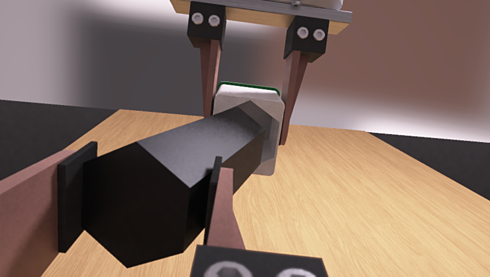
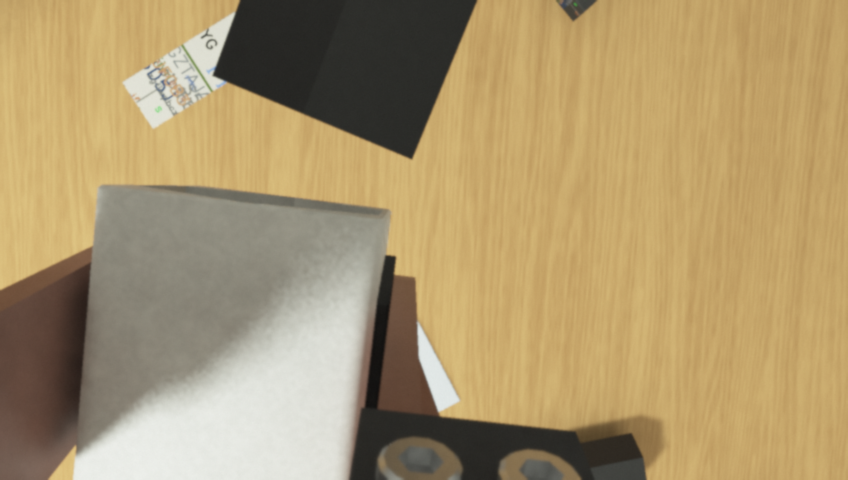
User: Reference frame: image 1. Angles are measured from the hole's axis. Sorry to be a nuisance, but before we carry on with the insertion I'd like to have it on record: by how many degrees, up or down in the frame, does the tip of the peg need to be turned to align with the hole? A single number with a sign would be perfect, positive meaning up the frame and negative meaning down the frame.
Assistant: +4°

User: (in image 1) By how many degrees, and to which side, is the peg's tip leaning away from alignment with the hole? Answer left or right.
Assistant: 15 degrees, right

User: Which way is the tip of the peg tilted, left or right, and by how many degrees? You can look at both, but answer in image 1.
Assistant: Right, 15 degrees

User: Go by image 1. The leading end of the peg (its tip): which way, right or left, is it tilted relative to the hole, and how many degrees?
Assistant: Right, 15°

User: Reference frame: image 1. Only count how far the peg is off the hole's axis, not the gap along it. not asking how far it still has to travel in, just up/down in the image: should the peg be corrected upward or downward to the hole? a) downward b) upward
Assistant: a

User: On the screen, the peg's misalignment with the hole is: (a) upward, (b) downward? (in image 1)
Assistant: (a) upward

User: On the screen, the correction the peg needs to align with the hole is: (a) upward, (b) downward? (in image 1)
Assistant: (b) downward

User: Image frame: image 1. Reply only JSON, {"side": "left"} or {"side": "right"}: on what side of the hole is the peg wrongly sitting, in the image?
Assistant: {"side": "left"}

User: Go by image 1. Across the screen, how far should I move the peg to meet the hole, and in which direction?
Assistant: 5.6 mm to the right

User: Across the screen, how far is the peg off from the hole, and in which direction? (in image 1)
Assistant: 5.6 mm to the left
